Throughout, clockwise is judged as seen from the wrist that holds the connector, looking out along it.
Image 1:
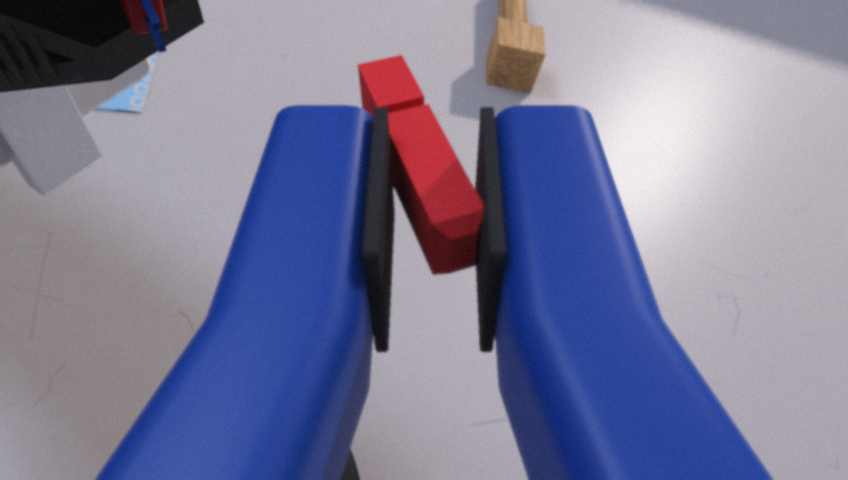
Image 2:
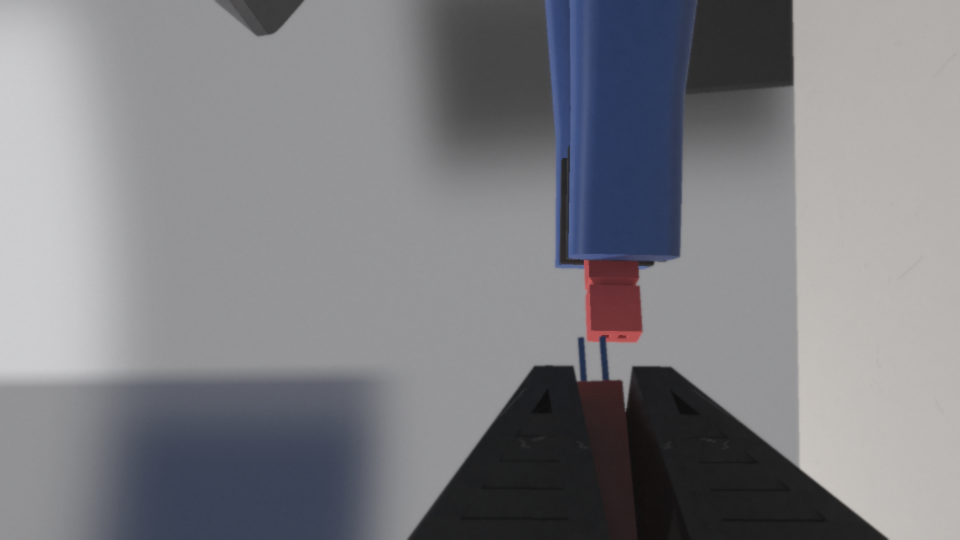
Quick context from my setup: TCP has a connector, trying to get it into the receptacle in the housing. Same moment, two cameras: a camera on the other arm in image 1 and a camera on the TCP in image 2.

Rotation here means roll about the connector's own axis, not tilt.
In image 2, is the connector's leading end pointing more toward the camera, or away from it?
away

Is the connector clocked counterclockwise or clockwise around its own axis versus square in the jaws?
counterclockwise

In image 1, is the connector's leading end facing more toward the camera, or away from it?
toward
